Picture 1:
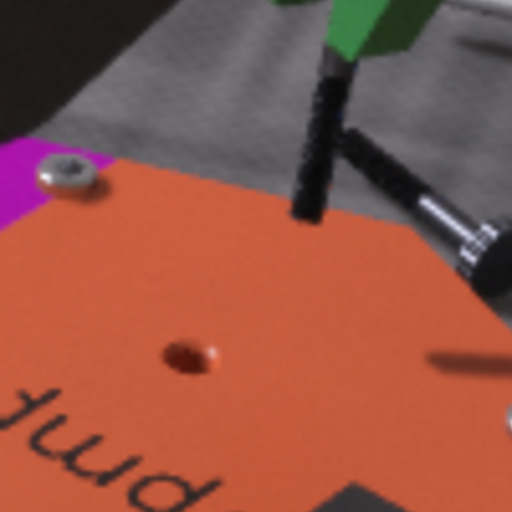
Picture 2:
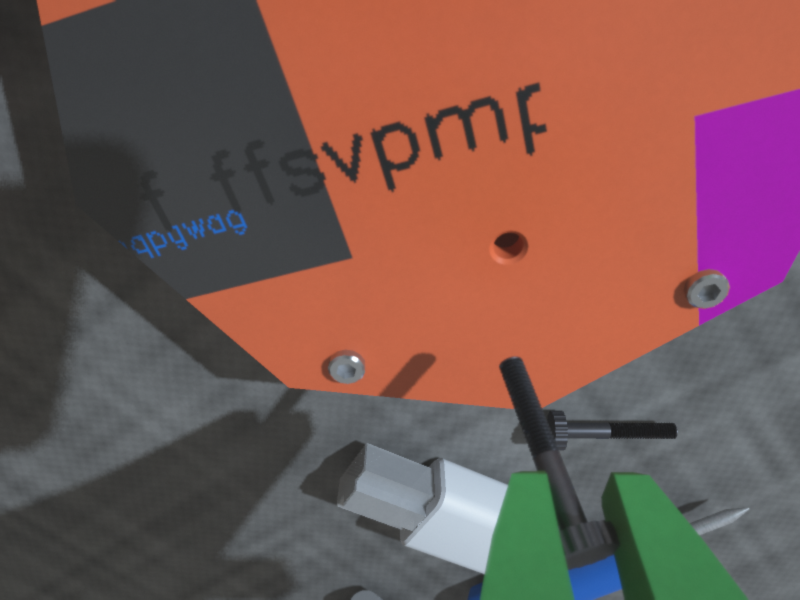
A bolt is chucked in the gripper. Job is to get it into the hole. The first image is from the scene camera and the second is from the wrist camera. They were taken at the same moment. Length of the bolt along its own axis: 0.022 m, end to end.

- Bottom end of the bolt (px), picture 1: [305, 219]
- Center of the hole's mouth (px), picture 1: [191, 357]
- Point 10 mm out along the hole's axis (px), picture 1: [203, 254]
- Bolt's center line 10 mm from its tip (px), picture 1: [331, 98]
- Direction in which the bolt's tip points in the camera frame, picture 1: [-0.19, 0.96, 0.22]
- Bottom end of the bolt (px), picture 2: [510, 363]
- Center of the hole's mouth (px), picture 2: [508, 247]
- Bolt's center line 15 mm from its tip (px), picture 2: [556, 483]
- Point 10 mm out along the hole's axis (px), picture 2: [521, 291]
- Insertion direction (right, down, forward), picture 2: [0.01, -0.55, 0.84]
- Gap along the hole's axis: 10.4 mm
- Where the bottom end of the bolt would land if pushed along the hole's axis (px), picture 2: [499, 313]
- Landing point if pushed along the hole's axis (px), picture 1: [291, 326]

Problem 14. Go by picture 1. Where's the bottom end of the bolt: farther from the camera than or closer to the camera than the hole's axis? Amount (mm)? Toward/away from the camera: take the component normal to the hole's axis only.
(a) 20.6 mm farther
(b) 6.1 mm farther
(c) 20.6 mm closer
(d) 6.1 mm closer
b

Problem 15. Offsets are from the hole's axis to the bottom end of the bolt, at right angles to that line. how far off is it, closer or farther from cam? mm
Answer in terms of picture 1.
farther, 6.1 mm

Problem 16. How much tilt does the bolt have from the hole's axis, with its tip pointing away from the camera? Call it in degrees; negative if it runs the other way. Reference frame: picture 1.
-21

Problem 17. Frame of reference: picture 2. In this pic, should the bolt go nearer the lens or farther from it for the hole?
Nearer

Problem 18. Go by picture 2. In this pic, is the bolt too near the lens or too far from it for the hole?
Too far
